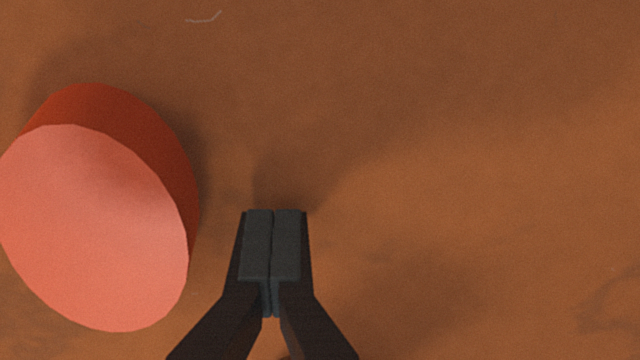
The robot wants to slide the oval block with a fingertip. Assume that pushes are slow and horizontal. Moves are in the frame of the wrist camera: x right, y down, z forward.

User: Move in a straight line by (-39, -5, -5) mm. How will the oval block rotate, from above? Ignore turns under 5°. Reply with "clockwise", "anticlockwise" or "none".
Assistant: anticlockwise
